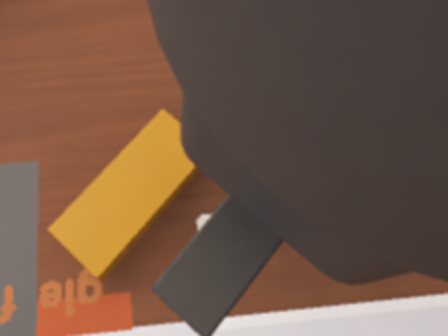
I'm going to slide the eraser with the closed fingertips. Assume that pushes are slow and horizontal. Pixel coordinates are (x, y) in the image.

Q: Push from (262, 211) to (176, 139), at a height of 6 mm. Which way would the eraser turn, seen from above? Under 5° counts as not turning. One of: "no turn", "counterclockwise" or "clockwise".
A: counterclockwise
